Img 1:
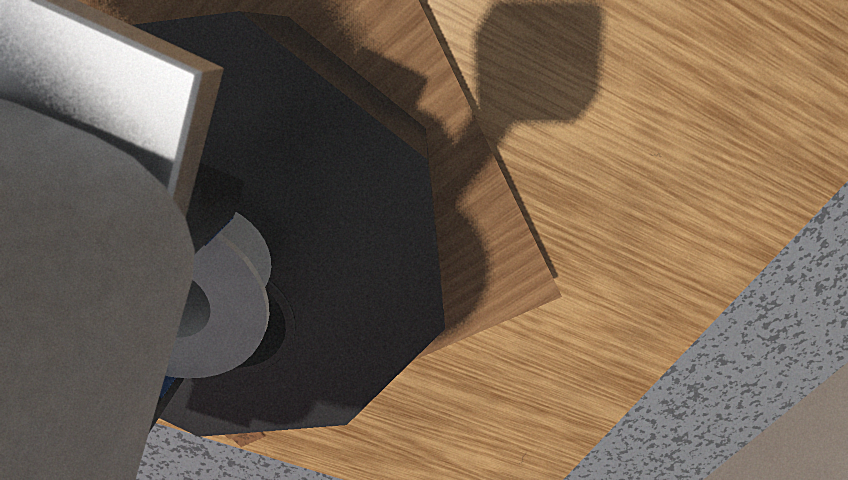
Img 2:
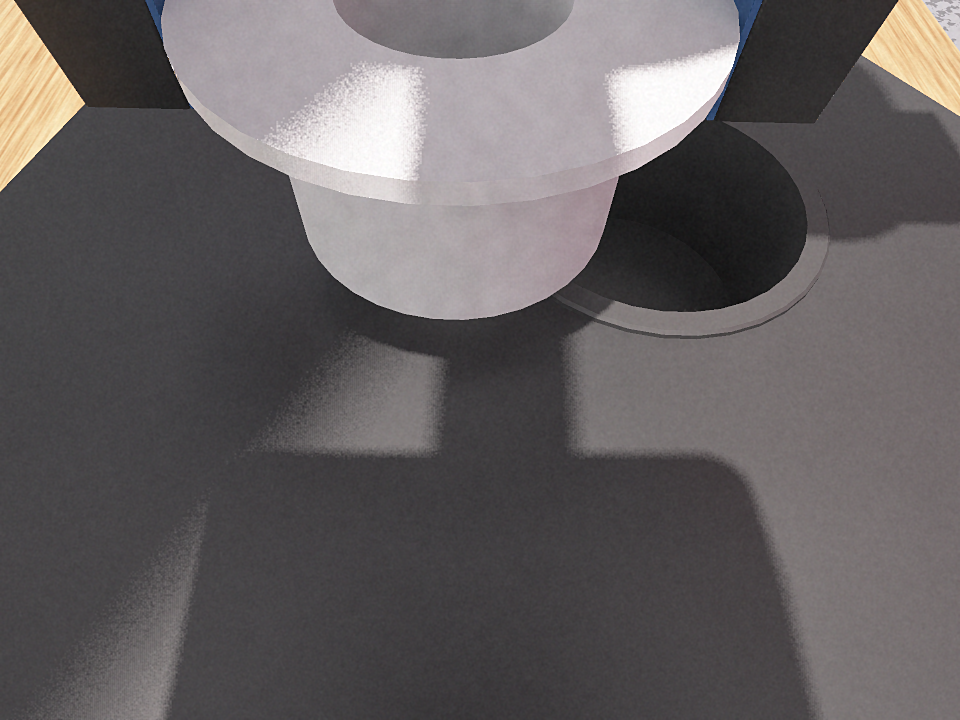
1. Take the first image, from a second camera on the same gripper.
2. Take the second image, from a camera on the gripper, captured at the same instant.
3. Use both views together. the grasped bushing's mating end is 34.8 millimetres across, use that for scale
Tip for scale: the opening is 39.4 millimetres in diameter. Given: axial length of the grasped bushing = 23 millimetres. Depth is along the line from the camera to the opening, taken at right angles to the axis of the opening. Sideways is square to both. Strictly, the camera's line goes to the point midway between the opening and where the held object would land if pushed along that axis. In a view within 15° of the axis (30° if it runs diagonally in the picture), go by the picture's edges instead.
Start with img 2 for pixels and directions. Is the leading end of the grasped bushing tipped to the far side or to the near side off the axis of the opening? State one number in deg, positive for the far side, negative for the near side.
0
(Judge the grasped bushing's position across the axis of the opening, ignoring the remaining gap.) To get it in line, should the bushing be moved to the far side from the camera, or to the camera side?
To the far side from the camera, 13.5 mm.
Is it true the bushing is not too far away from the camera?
Yes
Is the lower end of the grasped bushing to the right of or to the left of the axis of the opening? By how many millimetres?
left, 23.9 mm
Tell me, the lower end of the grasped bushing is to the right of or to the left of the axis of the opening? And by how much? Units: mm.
left, 23.9 mm
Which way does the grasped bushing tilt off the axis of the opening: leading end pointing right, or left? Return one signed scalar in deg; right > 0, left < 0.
0
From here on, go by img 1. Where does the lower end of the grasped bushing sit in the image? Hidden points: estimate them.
(210, 257)
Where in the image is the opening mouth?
(225, 321)
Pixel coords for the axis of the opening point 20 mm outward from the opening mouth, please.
(196, 364)
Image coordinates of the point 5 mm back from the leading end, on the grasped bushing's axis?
(202, 266)
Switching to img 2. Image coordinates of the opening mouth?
(654, 192)
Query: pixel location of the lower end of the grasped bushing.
(455, 198)
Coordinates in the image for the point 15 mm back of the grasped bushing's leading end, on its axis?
(454, 78)
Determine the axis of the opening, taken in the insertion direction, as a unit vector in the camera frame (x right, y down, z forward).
[-0.02, 0.54, 0.84]
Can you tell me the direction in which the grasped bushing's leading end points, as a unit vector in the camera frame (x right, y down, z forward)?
[-0.02, 0.54, 0.84]
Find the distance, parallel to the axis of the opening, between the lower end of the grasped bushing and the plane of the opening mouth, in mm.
6.1 mm
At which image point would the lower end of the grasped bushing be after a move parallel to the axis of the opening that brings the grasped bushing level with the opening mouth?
(455, 235)
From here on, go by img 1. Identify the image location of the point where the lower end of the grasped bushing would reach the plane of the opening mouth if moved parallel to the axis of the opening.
(219, 247)
